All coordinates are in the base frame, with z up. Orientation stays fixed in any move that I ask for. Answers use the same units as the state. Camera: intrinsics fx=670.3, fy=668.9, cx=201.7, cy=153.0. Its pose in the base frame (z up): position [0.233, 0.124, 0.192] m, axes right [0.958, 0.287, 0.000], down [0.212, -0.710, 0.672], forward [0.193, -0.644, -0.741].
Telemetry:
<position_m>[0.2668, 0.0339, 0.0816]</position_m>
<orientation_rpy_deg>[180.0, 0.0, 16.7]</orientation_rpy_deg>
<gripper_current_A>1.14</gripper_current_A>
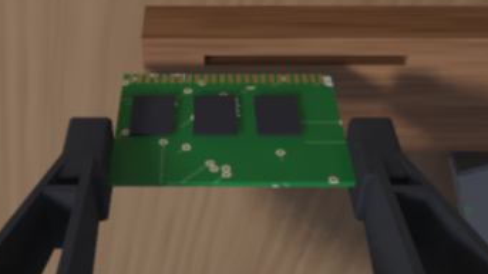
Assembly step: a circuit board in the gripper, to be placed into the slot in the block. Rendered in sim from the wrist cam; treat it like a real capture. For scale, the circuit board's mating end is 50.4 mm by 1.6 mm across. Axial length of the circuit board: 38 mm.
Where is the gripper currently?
[0.2668, 0.0339, 0.0816]
